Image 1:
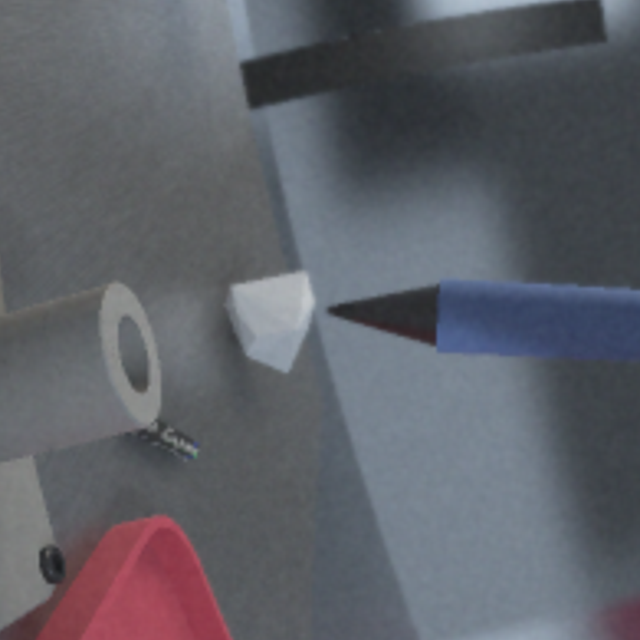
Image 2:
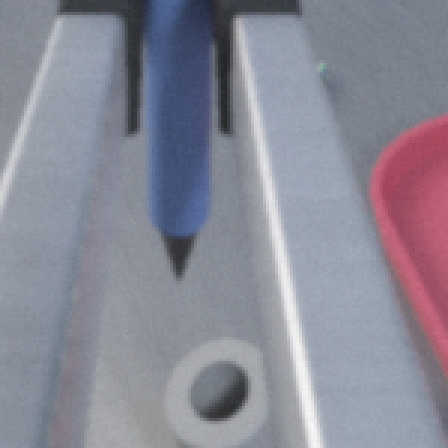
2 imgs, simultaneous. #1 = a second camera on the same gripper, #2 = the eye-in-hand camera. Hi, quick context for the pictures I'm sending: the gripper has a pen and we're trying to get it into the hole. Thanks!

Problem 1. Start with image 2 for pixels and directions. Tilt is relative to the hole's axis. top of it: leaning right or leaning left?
right
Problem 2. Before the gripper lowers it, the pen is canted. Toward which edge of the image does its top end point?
Right
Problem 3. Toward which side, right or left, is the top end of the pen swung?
right
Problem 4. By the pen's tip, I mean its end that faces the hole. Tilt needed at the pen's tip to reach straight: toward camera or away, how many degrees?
Toward, 6°
